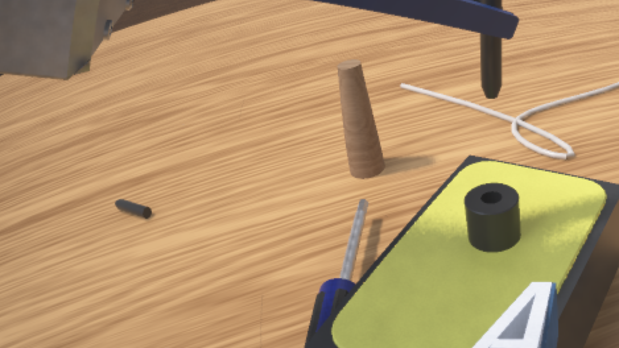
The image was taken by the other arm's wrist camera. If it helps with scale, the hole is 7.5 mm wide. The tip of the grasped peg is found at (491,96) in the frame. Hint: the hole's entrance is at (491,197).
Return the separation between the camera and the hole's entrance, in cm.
21.6 cm
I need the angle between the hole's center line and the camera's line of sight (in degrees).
55
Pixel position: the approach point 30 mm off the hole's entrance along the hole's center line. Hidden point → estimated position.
(485,120)
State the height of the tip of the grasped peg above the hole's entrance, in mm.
33.6
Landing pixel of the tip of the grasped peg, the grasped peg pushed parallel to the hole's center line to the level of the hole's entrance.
(496,181)
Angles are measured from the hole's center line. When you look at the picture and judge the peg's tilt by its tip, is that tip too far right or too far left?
The tip is too far left.
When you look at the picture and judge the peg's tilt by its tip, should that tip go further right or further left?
The tip should go further right.
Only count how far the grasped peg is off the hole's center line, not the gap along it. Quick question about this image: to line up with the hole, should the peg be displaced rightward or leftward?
It should be displaced leftward.
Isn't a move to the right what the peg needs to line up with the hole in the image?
No
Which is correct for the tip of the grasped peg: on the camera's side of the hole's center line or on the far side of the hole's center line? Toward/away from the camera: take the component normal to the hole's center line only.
far side
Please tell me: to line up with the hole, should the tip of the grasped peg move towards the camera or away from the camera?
towards
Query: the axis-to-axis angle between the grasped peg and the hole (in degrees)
3
